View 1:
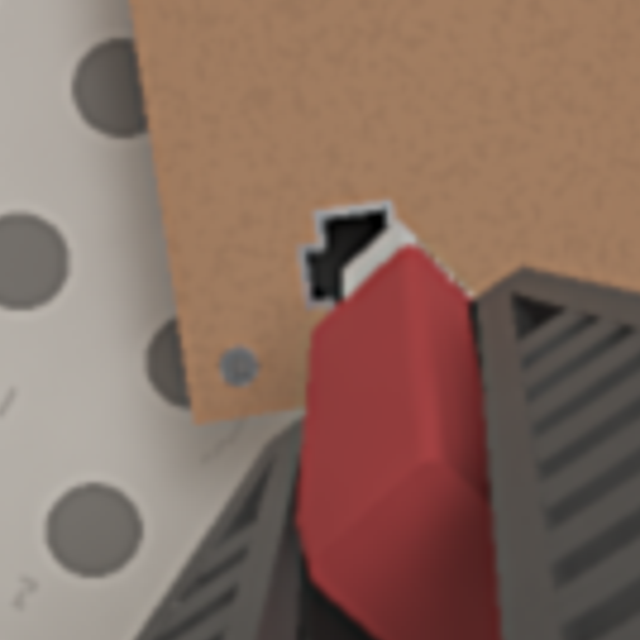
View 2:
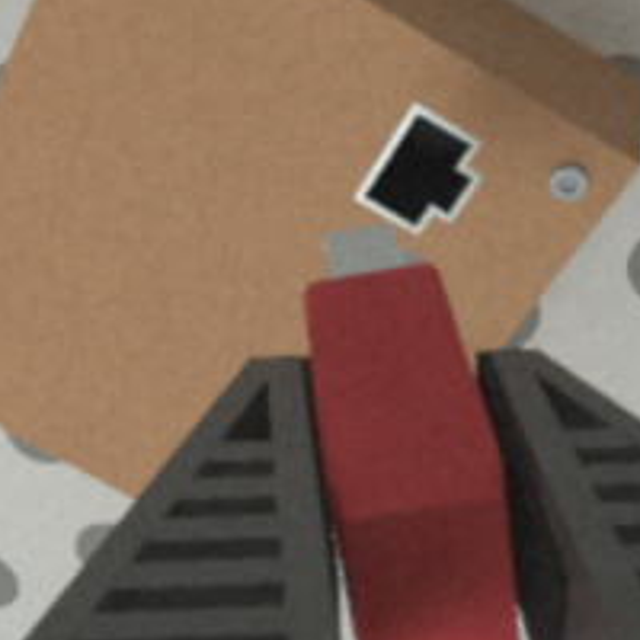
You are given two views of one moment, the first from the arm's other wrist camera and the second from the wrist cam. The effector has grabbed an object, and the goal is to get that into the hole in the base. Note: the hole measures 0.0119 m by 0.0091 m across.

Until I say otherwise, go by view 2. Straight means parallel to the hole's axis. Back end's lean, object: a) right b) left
a
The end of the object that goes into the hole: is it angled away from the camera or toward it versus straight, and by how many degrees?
Away from the camera, 10.1°
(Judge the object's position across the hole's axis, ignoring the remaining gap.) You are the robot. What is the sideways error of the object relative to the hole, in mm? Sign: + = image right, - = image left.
-2 mm
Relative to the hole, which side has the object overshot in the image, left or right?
Left
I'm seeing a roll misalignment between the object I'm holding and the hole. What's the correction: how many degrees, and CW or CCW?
37.7° CW
